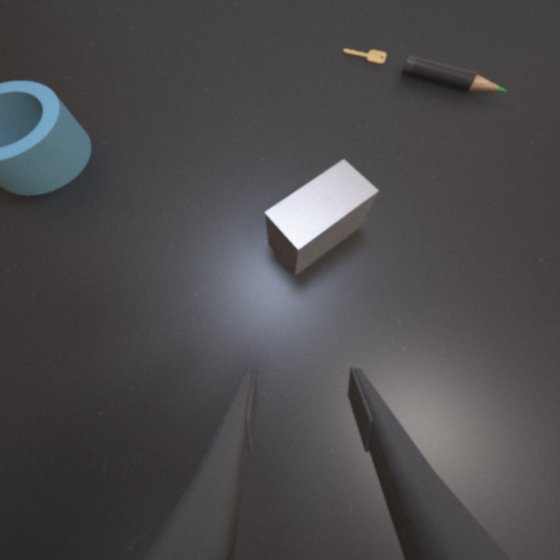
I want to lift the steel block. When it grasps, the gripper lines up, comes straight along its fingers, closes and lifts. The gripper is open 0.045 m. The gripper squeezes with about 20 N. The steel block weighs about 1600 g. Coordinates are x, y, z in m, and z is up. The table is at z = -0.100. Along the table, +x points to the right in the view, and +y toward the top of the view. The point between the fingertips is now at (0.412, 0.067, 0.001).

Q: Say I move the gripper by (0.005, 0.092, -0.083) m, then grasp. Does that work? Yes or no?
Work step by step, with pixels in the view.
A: Open fingertips: (273, 270) and (324, 270)
Their height above the table: 0.017 m
Way in: clear.
The fingers overlap it by 0.007 m from their tips.
They meet a corner or a slope.
That's too steep for friction to hold.
Answer: No
